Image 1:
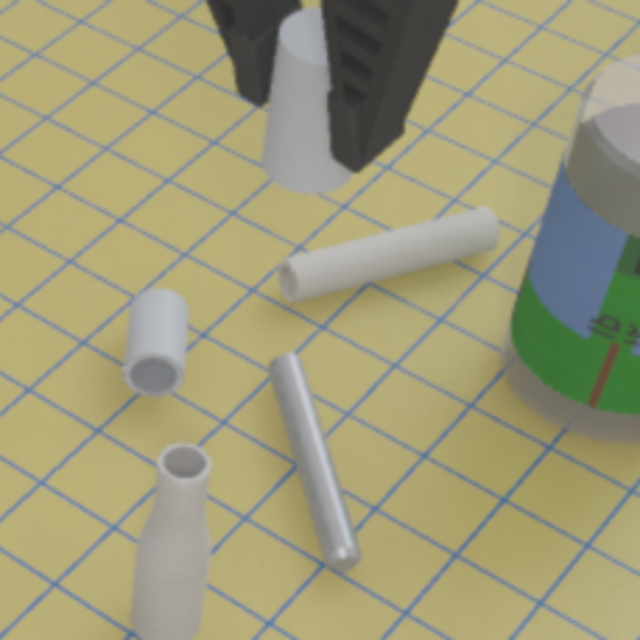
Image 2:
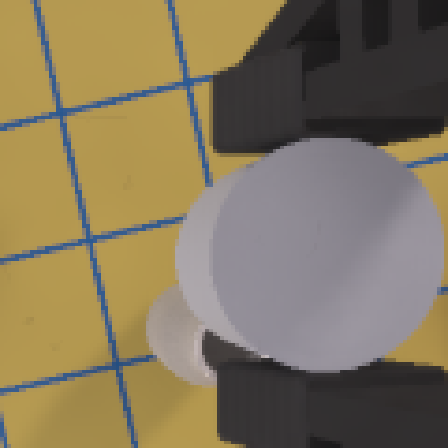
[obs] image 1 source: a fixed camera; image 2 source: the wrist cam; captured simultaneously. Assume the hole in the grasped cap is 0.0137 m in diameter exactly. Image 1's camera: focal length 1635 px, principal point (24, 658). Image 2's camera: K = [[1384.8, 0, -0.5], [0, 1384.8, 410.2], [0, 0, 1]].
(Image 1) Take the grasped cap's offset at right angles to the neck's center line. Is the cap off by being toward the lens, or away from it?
Toward the lens, 2.6 mm.
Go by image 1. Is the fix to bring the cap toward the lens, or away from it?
Away from the lens, 2.6 mm.
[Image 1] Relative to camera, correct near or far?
Far
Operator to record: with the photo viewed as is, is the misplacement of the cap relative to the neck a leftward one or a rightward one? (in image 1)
Rightward
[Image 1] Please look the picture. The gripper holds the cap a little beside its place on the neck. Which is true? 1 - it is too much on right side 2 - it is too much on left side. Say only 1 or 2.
1
